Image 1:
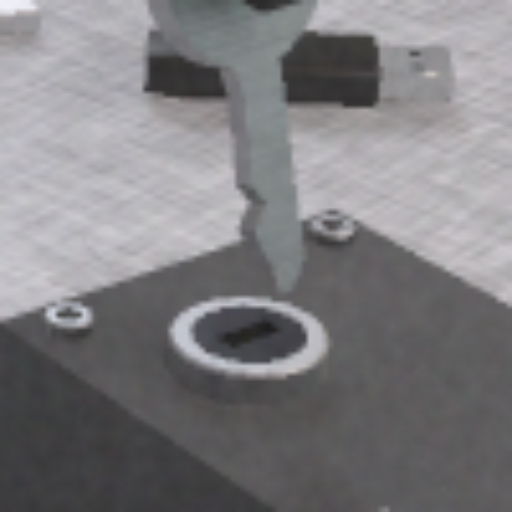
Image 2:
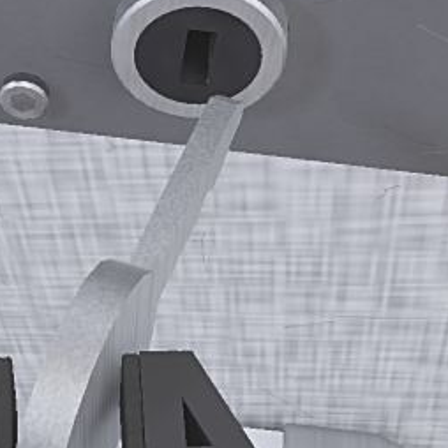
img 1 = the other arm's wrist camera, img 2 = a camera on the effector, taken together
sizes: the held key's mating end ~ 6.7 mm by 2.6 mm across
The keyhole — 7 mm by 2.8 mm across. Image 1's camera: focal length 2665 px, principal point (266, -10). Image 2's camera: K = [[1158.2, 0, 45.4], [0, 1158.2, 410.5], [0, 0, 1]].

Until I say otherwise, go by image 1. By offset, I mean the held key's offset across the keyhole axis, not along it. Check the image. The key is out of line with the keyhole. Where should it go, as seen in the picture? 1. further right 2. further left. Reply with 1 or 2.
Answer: 2

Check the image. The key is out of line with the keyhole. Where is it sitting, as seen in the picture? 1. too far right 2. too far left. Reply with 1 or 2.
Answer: 1

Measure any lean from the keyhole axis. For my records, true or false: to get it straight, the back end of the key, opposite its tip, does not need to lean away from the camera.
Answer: True

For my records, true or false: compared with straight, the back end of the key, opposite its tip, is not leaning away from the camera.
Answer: False

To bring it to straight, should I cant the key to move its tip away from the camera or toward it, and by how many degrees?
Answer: Tip away from the camera, 12°

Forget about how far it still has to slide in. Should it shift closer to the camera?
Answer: No

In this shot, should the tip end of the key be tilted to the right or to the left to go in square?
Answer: It should be tilted to the left.
